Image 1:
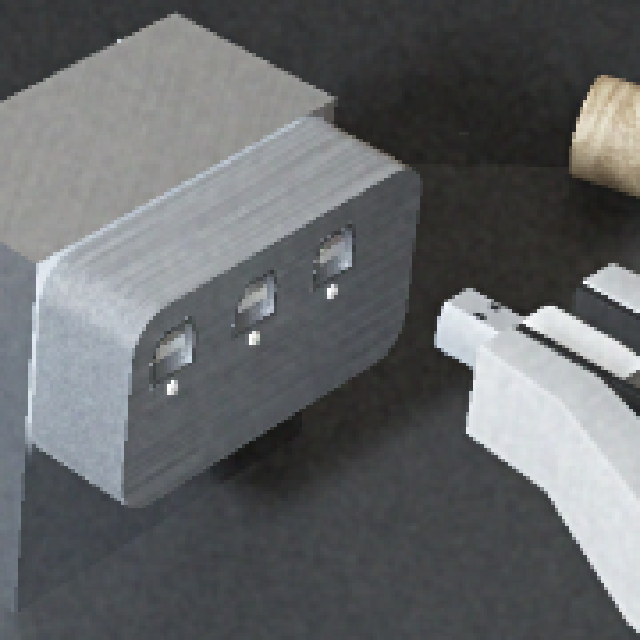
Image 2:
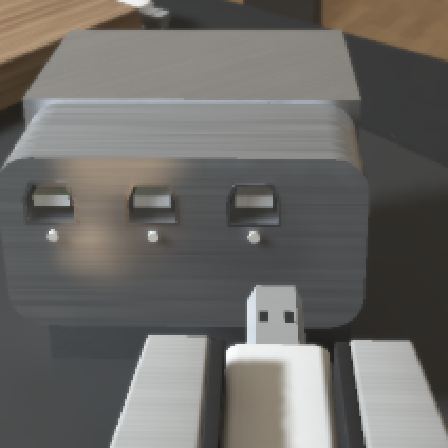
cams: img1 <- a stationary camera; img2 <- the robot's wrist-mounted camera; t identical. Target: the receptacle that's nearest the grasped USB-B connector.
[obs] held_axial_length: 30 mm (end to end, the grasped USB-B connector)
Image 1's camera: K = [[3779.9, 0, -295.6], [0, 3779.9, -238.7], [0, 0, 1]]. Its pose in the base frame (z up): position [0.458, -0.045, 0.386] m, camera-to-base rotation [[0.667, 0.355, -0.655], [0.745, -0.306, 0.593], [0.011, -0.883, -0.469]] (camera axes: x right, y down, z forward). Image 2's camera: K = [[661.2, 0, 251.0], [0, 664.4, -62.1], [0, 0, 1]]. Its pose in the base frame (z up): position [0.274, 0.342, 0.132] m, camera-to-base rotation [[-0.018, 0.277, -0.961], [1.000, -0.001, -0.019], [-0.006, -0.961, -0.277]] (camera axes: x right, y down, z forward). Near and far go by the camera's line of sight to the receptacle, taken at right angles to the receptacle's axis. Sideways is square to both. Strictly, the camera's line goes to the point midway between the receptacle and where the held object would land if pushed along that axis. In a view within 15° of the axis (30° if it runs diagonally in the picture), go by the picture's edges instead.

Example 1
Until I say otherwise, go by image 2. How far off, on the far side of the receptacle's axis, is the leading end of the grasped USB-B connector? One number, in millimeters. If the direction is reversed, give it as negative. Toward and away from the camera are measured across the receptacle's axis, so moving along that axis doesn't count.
+1.5
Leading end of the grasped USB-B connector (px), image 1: [453, 314]
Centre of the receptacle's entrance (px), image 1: [334, 255]
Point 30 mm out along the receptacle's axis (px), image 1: [495, 346]
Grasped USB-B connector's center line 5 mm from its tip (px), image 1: [480, 330]
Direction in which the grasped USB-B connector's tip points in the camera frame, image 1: [-0.67, -0.36, 0.65]
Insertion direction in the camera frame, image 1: [-0.67, -0.36, 0.65]
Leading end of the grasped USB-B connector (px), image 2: [274, 304]
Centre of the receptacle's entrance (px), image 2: [253, 205]
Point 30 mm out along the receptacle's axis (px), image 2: [250, 357]
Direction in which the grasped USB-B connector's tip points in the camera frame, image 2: [0.01, -0.28, 0.96]
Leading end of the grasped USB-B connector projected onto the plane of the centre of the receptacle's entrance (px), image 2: [273, 212]
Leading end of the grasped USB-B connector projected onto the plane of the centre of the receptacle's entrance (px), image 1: [348, 255]
